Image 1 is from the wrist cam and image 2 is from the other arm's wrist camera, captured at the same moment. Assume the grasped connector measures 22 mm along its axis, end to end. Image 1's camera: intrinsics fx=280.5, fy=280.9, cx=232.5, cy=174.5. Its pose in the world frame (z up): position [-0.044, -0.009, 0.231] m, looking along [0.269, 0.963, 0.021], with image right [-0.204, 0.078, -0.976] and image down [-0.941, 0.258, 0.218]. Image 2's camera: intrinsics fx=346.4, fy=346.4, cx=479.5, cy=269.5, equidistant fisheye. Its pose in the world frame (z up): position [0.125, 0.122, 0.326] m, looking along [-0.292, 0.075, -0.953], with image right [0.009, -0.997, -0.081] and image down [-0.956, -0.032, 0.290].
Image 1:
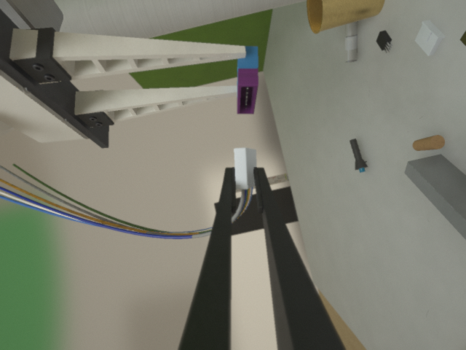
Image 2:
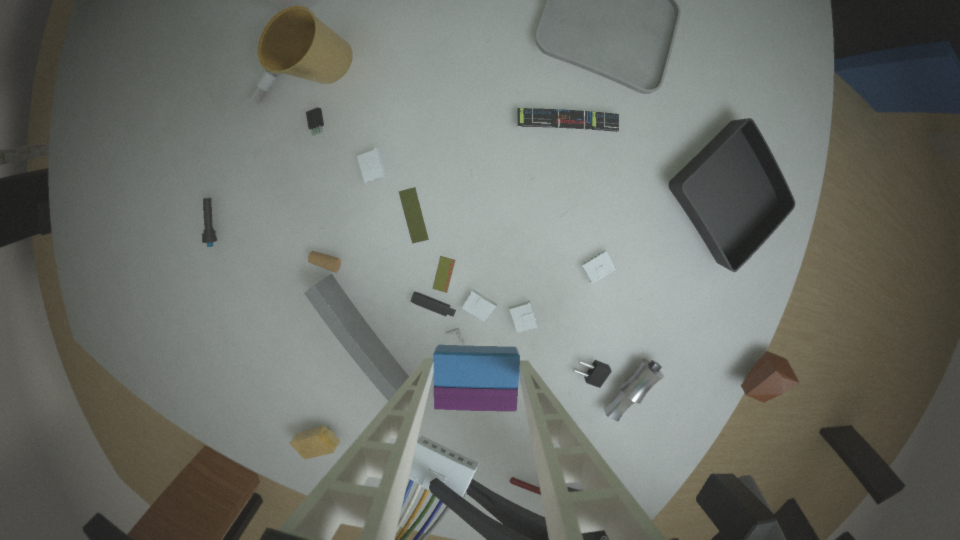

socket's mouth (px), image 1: (246, 101)
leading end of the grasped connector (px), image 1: (245, 148)
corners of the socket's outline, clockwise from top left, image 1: (240, 86), (255, 86), (251, 113), (239, 113)
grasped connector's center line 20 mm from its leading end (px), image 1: (247, 183)
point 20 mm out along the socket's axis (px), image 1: (246, 134)
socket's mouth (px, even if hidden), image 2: (475, 405)
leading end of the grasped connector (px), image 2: (447, 452)
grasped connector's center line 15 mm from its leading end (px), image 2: (437, 476)
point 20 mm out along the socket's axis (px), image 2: (474, 446)
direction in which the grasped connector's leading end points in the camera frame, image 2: [0.33, -0.94, -0.13]
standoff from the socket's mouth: 24 mm
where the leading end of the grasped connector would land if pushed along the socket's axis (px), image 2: (446, 404)
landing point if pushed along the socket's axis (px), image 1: (245, 111)

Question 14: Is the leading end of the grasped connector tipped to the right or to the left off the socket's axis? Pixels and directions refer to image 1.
left

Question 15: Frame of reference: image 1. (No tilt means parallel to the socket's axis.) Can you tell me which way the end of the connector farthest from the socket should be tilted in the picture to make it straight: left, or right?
Left

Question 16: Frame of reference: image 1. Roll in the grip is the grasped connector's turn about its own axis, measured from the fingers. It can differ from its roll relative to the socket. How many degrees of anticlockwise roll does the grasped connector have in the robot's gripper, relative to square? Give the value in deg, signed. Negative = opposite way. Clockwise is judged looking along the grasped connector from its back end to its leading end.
+16

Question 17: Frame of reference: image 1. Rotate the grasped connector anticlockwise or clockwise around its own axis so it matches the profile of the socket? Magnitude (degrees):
clockwise, 16 degrees

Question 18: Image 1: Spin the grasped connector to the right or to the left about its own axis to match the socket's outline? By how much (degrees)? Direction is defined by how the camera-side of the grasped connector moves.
right, 16 degrees

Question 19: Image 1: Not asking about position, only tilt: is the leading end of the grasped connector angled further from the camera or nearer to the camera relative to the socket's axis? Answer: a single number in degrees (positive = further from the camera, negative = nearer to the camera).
-18

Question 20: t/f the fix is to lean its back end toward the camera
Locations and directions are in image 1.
true

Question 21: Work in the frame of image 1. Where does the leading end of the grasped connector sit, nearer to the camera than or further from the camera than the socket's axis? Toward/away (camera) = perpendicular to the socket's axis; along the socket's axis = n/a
further

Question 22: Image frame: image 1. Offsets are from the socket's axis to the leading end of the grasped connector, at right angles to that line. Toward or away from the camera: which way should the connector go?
Toward the camera
